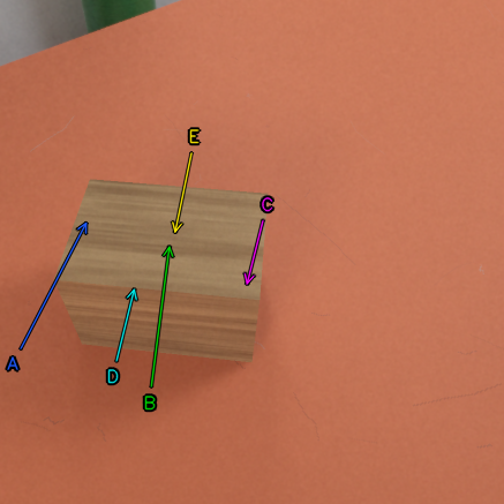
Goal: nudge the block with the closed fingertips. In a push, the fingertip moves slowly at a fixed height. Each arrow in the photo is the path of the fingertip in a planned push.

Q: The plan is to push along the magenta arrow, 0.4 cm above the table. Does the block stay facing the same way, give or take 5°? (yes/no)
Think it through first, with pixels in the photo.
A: The push goes from [262, 220] to [247, 283].
In the photo, it goes mostly down.
The center of mass is at [171, 271]. Projected to the push's height, it's at [174, 297].
The push's line passes right of the center of mass.
Pushing down, right of the center of mass, turns it clockwise.
Answer: no
